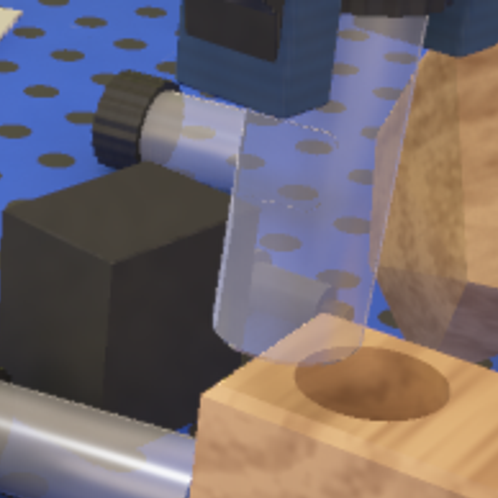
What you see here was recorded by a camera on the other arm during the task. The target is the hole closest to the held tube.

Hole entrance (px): [372, 382]
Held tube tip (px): [286, 337]
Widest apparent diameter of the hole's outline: 158 px
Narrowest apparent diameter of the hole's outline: 73 px
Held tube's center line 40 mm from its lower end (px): [342, 19]
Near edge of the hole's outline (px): [367, 420]
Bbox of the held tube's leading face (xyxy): [219, 309, 353, 366]
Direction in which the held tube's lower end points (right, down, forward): [-0.06, 0.84, 0.54]
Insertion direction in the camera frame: [-0.02, 0.81, 0.59]
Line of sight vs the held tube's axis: 67 degrees
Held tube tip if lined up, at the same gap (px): [382, 321]
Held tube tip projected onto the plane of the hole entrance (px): [277, 399]
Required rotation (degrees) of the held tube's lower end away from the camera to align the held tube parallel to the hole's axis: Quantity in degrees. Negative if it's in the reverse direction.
4
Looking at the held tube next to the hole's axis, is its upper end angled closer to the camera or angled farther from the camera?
Farther
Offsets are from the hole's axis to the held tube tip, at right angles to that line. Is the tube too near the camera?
Yes
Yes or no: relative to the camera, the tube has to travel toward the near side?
No
